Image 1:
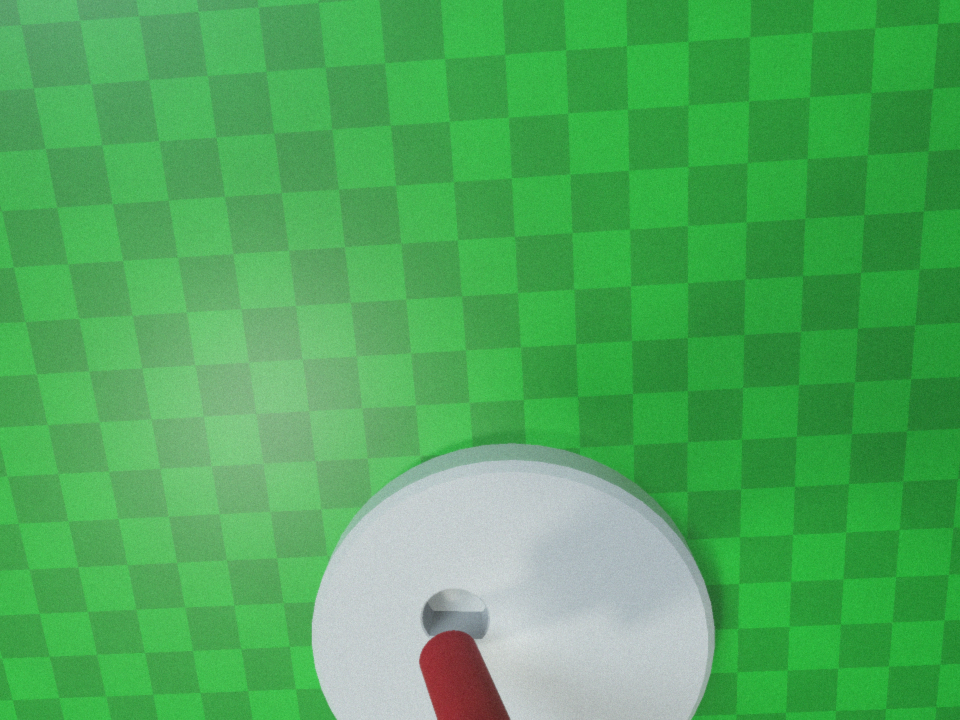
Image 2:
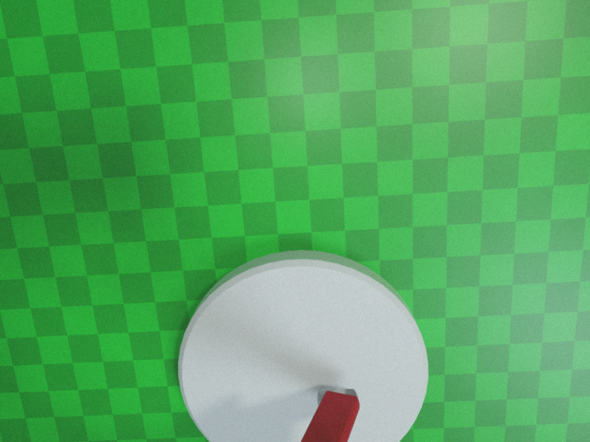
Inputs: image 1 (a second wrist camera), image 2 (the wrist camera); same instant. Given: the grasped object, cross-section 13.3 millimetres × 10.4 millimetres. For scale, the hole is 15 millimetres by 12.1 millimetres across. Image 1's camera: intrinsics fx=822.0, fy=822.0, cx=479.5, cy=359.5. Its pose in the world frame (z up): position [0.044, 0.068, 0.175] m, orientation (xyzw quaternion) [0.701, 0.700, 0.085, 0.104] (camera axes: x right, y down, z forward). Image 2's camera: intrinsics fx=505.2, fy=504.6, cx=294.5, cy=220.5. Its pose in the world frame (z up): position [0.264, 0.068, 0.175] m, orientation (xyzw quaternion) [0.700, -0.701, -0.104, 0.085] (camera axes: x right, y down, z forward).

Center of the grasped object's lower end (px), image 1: [448, 656]
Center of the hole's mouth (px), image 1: [455, 619]
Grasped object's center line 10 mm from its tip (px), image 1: [460, 686]
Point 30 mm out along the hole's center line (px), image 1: [446, 708]
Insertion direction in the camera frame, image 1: [0.03, -0.26, 0.96]
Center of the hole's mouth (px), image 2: [337, 400]
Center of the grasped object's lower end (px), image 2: [341, 402]
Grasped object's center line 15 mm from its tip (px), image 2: [330, 428]
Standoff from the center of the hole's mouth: 7.7 mm
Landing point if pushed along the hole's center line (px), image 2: [340, 390]
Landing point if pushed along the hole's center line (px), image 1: [450, 636]

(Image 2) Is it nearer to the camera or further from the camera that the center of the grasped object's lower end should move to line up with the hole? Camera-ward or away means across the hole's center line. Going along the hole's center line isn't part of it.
Further

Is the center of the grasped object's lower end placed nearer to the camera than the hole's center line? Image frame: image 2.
Yes

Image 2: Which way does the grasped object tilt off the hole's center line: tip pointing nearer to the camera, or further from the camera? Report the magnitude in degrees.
3° further

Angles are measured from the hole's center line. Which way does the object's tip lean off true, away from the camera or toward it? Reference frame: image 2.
Away

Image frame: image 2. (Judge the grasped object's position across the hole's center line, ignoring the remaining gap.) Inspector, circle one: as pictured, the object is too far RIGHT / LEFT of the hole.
Right

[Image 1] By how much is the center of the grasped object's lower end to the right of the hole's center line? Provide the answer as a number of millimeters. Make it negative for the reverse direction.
-0.6
